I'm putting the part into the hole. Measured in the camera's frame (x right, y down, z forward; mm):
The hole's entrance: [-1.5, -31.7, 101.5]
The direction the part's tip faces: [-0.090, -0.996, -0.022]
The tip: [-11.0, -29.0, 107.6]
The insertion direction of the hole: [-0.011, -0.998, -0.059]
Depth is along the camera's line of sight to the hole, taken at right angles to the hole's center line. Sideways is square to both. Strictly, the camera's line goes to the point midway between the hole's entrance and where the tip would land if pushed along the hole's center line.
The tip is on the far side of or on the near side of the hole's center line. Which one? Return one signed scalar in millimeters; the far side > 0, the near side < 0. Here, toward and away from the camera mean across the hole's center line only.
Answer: +6.5
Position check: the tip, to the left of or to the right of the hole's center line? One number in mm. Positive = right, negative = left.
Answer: -9.2
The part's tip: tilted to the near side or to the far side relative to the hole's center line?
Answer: Far side
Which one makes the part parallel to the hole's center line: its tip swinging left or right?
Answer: Right
